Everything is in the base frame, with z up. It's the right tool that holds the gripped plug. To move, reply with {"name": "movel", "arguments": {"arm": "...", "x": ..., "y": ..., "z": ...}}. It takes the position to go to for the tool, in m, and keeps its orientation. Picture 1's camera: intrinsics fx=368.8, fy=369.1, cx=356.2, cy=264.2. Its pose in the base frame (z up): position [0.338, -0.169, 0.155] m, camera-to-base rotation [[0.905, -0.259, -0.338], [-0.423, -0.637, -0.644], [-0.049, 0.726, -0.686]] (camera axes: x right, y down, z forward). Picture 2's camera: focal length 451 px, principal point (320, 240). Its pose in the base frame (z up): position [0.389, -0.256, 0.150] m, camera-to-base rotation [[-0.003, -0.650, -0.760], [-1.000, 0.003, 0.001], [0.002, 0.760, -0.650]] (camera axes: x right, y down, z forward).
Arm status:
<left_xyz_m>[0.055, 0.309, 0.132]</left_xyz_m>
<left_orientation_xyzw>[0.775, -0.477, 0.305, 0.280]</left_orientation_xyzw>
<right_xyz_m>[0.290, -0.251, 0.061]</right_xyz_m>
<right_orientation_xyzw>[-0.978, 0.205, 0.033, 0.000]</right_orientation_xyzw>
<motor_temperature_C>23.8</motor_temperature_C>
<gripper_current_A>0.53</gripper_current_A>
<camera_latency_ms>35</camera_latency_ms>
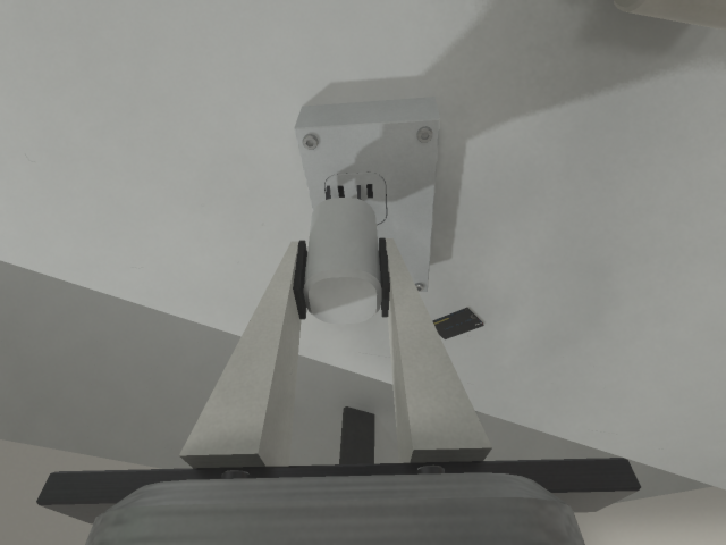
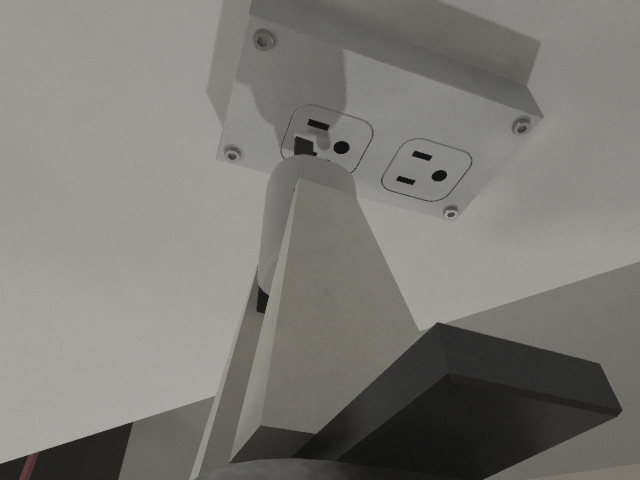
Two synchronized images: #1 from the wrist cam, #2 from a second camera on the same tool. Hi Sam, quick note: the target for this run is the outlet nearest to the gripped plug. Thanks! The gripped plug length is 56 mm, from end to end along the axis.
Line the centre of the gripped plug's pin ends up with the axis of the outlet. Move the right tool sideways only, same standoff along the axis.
{"name": "movel", "arguments": {"arm": "right", "x": 0.293, "y": -0.256, "z": 0.061}}
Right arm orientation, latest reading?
[-0.978, 0.205, 0.033, 0.000]
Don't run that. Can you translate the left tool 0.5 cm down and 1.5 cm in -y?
{"name": "movel", "arguments": {"arm": "left", "x": 0.055, "y": 0.294, "z": 0.127}}
